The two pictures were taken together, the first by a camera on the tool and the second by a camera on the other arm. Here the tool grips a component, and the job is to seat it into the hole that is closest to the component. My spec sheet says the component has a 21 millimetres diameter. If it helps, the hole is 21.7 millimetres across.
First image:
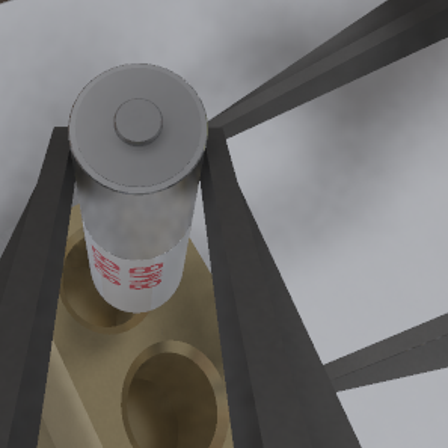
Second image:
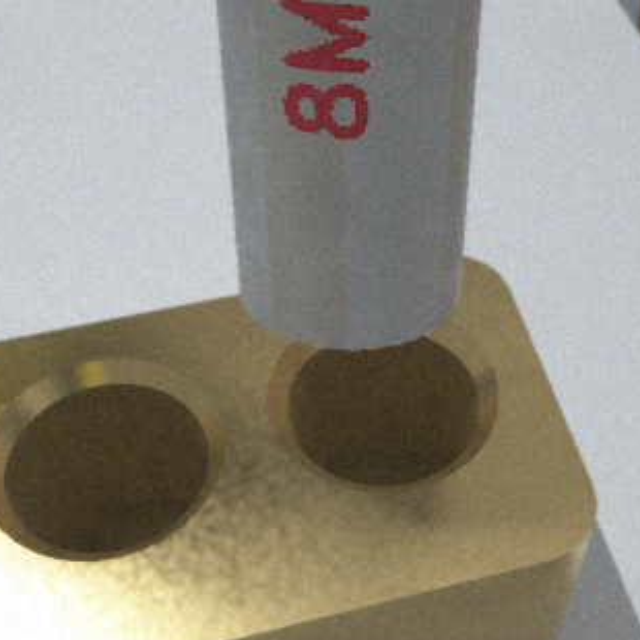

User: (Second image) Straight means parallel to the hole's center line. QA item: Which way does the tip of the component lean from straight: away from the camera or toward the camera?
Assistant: The tip leans 18° toward the camera.
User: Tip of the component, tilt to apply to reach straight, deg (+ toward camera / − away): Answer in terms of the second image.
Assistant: -18°
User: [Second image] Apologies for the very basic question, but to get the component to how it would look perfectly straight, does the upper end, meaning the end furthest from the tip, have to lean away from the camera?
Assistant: No
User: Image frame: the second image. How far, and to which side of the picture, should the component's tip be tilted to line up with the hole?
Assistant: 3° to the right
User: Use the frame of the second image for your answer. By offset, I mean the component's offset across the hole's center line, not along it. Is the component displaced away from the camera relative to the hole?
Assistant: No
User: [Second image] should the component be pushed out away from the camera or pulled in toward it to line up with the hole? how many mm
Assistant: pushed out away from the camera, 1 mm
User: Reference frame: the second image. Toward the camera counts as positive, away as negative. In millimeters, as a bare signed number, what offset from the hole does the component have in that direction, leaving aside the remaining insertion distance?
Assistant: 1
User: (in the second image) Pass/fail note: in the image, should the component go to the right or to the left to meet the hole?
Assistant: To the right
